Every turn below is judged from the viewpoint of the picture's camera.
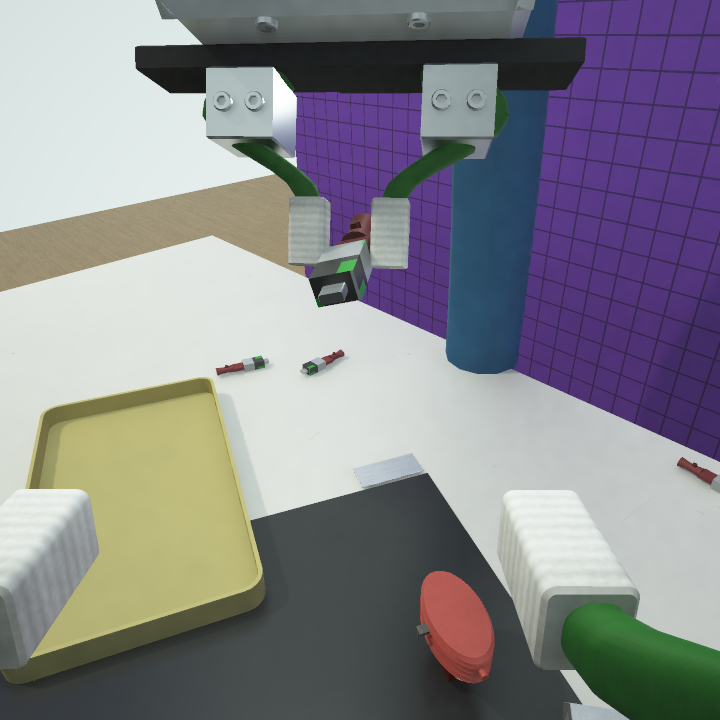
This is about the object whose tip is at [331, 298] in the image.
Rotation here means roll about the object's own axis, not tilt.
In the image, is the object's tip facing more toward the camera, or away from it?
toward
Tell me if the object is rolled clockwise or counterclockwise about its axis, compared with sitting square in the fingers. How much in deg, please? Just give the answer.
counterclockwise, 14°
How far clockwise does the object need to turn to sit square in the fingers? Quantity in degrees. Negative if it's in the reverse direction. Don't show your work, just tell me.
14
